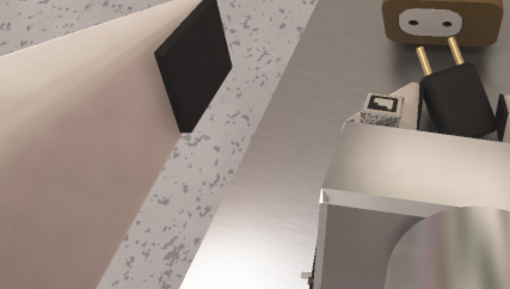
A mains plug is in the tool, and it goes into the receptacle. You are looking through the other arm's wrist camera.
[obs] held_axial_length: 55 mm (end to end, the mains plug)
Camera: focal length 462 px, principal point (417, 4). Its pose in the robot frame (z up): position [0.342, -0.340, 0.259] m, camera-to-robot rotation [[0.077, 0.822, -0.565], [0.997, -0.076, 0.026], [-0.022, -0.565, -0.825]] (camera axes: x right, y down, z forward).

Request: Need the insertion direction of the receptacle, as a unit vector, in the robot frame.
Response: [-0.99, 0.14, 0.00]
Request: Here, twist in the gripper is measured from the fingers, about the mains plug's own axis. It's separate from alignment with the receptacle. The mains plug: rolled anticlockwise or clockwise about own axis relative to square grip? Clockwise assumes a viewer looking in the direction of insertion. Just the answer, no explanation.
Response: clockwise
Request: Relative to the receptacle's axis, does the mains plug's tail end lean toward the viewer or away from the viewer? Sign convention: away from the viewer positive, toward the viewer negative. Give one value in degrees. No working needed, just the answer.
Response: 21
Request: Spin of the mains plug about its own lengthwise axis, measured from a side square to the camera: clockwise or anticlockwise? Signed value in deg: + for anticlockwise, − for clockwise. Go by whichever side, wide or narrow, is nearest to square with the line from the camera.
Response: -17
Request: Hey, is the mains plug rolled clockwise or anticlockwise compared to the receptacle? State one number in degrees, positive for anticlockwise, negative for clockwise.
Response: -11
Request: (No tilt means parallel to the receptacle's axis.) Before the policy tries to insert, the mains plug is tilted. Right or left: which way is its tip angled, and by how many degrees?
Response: Left, 23 degrees
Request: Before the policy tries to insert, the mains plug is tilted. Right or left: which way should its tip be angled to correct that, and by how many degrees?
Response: Right, 23 degrees
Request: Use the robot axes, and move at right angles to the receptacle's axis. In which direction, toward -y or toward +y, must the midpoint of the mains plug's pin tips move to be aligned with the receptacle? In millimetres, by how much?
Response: -y, 3.2 mm
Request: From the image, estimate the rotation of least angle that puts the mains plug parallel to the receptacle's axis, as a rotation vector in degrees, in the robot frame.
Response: [-3, -20, -23]
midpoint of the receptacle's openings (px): (430, 23)
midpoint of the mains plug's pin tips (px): (435, 42)
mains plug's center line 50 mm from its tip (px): (467, 130)
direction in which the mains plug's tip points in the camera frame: [-0.33, -0.92, 0.22]
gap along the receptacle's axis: 11.4 mm
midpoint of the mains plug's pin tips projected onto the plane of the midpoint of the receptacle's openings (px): (436, 24)
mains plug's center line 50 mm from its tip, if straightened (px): (431, 130)
